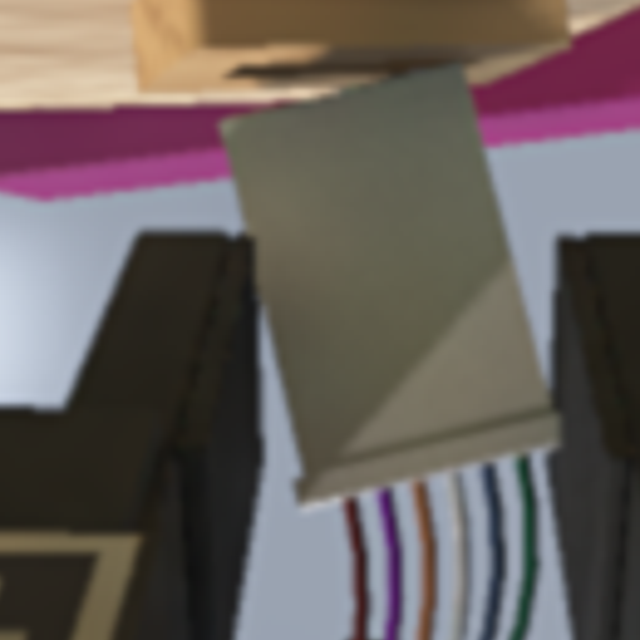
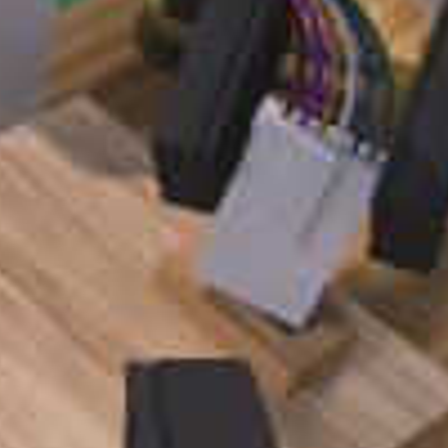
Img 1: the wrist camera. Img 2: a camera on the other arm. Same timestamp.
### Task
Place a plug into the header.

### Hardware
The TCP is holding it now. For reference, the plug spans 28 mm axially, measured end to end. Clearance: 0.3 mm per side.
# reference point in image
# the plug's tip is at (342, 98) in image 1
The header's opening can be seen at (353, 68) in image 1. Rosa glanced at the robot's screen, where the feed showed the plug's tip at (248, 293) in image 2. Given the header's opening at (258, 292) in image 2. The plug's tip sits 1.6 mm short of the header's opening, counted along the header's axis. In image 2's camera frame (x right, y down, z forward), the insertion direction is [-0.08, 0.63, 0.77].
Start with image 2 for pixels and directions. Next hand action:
Tilt the plug's tail end 9° to the left and 6° nearer to the camera, pivoting on its tip. Roll it 25° clockwise, as seen from its tail end. Move the plug 0.1 cm to the right and 0.2 cm further from the camera. Then slide it straight in.
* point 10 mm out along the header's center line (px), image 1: (366, 207)
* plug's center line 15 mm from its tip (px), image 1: (390, 294)
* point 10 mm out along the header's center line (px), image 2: (272, 242)
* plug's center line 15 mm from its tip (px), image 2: (288, 214)
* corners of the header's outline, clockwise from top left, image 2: (199, 264), (225, 249), (317, 321), (292, 338)
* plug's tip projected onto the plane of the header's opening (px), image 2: (245, 301)
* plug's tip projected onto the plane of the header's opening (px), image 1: (340, 76)
